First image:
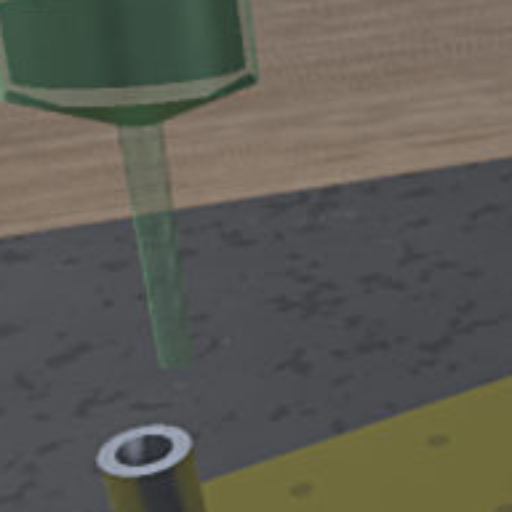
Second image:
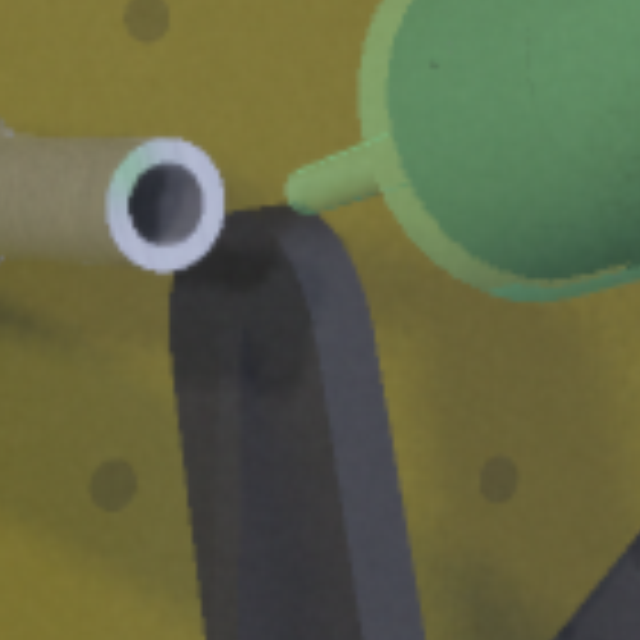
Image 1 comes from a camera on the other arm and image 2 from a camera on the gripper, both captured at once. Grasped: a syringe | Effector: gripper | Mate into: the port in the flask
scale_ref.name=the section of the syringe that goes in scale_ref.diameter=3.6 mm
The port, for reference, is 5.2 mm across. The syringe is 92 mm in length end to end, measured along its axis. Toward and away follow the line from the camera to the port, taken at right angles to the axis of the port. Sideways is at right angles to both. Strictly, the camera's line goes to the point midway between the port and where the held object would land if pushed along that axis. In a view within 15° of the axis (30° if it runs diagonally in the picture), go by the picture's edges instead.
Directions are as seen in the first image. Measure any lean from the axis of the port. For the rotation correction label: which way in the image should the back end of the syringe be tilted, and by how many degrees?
Left, 4°
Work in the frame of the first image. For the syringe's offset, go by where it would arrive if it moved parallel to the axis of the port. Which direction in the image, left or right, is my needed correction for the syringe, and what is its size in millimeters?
Left, 4.4 mm
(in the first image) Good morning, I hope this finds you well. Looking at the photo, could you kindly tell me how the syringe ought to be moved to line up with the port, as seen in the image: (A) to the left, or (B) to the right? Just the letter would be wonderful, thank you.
A
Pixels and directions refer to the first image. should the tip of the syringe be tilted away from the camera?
yes
